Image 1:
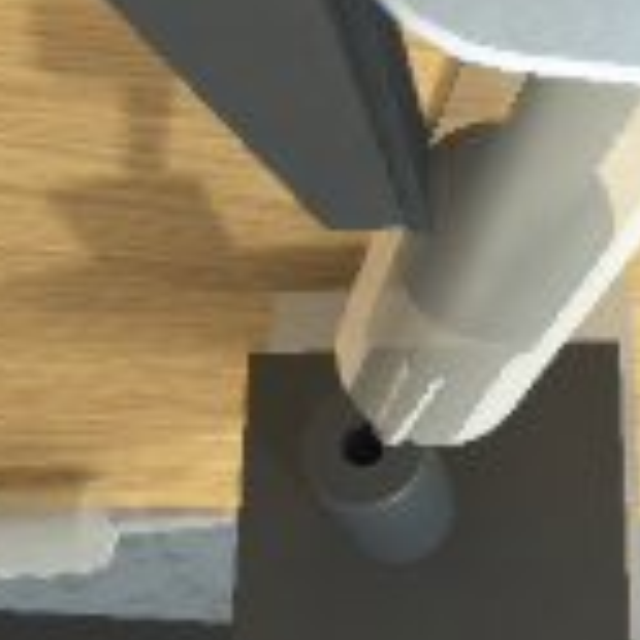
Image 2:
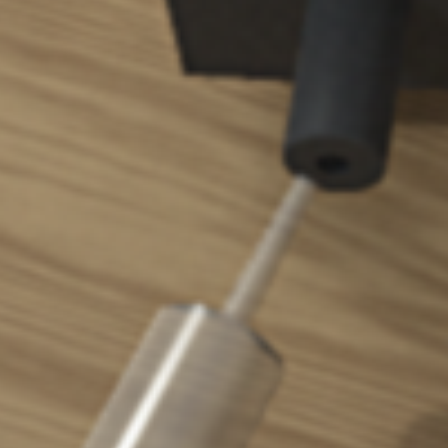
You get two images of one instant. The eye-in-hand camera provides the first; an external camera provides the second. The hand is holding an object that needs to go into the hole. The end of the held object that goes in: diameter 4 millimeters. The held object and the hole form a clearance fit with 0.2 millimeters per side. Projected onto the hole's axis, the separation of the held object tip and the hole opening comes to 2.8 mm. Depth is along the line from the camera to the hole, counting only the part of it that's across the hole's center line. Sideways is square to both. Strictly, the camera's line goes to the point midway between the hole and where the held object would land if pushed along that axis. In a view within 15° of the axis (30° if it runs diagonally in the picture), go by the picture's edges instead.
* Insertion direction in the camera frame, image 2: [0.10, -0.85, 0.52]
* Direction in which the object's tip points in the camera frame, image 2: [0.38, -0.80, 0.47]

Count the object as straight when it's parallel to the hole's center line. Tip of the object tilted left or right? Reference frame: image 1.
Left

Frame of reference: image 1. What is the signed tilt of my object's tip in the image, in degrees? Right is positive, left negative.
-15°
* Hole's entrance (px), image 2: (333, 165)
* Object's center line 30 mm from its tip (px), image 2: (202, 380)
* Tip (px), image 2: (307, 185)
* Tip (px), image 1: (389, 429)
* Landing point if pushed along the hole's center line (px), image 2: (310, 167)

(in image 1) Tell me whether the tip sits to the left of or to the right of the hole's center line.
Right

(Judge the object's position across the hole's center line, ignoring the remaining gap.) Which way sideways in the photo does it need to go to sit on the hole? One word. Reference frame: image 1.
left
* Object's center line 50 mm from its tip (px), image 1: (495, 243)
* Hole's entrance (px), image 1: (363, 444)
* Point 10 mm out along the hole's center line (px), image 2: (322, 232)
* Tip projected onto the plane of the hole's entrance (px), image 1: (393, 437)

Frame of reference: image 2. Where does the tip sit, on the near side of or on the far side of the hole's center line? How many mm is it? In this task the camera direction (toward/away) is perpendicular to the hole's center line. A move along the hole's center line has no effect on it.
Far side, 1 mm
